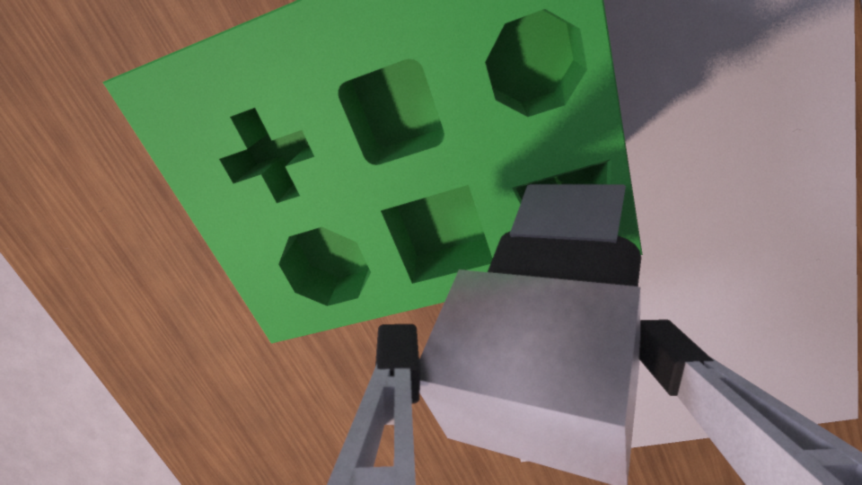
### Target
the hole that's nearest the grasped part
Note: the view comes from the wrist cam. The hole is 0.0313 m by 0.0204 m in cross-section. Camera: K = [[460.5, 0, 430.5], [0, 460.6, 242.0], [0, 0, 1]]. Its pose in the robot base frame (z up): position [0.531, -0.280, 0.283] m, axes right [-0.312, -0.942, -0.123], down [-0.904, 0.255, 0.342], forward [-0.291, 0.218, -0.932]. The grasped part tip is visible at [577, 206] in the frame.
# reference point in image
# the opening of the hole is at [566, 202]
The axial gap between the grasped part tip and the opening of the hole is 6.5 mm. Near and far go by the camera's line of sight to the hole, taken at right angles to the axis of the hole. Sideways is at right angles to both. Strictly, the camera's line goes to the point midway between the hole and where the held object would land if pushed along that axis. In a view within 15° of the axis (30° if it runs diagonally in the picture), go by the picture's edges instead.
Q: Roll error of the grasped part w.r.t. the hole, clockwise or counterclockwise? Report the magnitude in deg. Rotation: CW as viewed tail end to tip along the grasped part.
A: Clockwise, 6°
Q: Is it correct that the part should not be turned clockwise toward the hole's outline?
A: Yes
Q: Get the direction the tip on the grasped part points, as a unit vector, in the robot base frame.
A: [0.35, -0.39, -0.85]
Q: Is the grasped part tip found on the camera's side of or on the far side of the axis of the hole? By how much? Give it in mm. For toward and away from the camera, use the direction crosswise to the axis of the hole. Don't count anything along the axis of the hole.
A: Camera's side, 0.3 mm
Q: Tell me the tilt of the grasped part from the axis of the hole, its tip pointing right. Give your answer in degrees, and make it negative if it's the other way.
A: 25
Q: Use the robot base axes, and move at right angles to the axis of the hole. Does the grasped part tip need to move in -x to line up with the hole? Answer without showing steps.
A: Yes
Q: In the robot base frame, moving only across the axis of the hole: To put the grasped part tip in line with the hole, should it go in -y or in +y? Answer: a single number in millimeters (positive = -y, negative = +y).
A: -2.5
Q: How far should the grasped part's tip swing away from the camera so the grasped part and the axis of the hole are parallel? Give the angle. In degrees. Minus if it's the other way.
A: 8
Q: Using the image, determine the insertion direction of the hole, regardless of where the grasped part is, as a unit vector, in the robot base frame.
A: [0.16, 0.00, -0.99]
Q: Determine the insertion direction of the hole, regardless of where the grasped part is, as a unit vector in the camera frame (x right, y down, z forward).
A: [0.07, -0.48, 0.87]
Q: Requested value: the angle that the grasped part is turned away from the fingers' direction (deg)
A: 38°
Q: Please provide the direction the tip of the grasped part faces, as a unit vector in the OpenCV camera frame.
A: [0.36, -0.71, 0.61]
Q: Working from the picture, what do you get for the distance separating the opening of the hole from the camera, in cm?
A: 16.9 cm
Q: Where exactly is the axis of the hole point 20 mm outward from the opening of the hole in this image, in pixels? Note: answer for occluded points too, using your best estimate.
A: [578, 228]
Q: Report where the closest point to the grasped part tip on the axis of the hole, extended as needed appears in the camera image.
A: [570, 210]
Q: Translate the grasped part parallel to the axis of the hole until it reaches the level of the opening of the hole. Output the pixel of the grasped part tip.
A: [573, 198]
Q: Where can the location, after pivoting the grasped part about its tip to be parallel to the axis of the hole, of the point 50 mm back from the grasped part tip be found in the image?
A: [620, 292]
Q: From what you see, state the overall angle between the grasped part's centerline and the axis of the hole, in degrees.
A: 26°
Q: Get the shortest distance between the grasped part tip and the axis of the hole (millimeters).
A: 2.6 mm
